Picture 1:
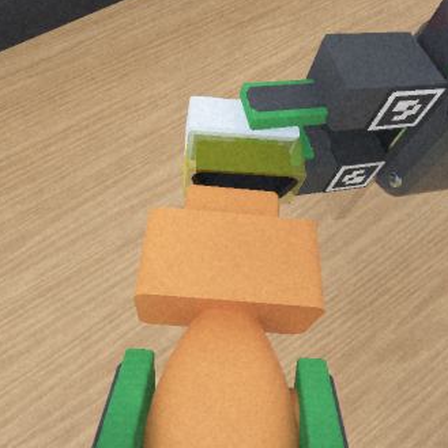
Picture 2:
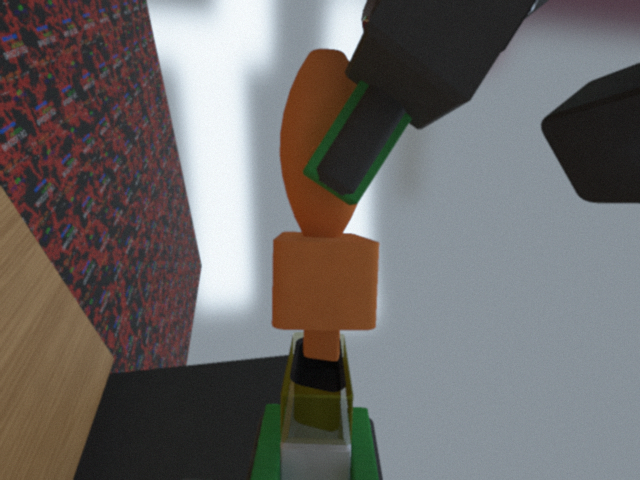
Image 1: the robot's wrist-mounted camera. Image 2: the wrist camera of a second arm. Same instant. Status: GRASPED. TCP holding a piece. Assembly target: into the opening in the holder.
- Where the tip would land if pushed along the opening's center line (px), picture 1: (231,186)
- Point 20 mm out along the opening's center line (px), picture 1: (247,267)
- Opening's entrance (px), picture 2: (317,358)
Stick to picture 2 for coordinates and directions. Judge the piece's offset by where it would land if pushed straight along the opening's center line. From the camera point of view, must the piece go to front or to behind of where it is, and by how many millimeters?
To front, 3.0 mm
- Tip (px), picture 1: (231,196)
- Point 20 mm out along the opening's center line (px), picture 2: (320,280)
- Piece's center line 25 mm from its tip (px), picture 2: (321,246)
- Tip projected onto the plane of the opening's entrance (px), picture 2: (318,351)
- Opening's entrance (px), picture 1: (243,187)
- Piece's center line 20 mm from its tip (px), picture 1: (227,278)
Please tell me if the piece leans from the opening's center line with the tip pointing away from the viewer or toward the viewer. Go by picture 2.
Toward
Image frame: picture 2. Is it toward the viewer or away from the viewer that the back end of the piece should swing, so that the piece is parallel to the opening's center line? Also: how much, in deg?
4 deg toward
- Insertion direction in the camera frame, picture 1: [-0.03, -0.78, 0.63]
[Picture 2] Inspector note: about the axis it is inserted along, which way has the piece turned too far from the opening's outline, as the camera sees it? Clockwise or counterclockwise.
counterclockwise
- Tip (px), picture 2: (318,342)
